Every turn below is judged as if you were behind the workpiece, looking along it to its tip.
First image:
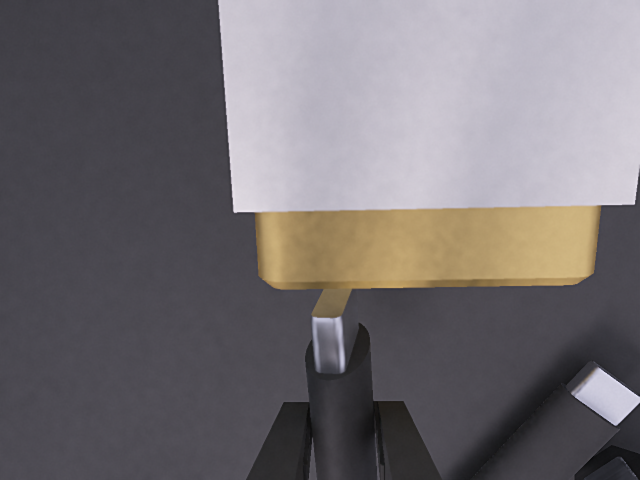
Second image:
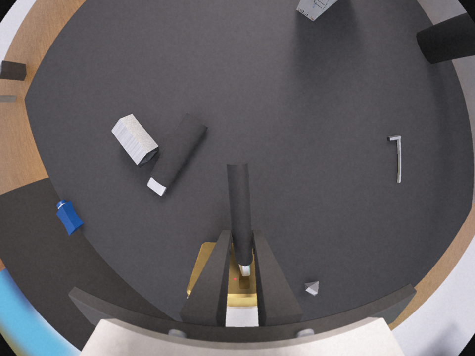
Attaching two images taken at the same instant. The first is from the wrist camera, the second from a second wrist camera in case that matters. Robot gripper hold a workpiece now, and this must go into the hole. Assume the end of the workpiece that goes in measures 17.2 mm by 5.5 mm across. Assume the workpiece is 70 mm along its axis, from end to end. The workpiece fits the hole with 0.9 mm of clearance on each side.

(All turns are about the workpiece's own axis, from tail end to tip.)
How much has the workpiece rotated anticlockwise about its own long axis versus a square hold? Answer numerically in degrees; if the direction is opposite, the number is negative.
11
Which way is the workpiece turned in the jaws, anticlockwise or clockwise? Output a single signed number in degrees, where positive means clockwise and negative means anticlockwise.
-11
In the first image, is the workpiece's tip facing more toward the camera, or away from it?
Toward
